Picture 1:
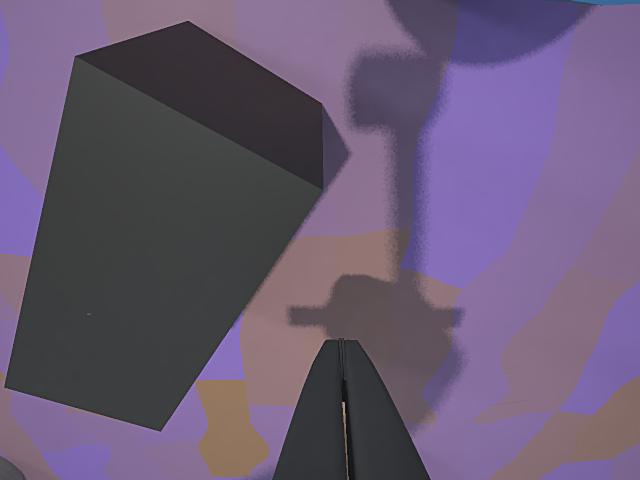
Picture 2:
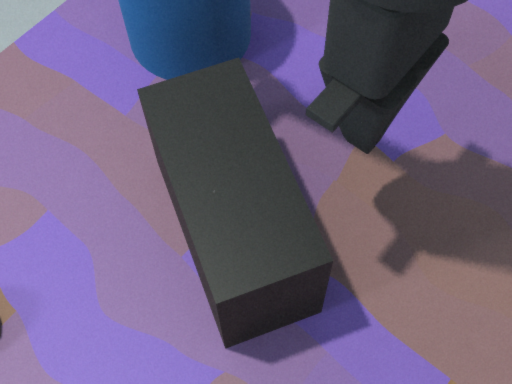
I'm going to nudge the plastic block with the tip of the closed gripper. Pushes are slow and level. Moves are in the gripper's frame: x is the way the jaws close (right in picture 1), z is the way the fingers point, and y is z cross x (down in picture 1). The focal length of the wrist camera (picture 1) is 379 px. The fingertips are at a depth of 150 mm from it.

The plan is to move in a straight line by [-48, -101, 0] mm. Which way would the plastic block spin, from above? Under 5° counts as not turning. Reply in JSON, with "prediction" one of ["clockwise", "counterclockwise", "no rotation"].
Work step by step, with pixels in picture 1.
The push goes from [340, 349] to [162, 76].
In picture 1, it goes mostly up.
The center of mass is at [173, 235]. Projected to the push's height, it's at [152, 272].
The push's line passes right of the center of mass.
Pushing up, right of the center of mass, turns it counterclockwise.
Answer: {"prediction": "counterclockwise"}

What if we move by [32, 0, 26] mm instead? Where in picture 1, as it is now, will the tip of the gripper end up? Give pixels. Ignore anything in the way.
[407, 303]

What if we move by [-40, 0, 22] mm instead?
[249, 308]

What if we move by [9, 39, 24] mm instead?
[352, 363]

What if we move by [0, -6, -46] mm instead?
[348, 462]

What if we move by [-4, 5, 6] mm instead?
[329, 344]

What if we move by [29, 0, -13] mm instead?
[420, 378]
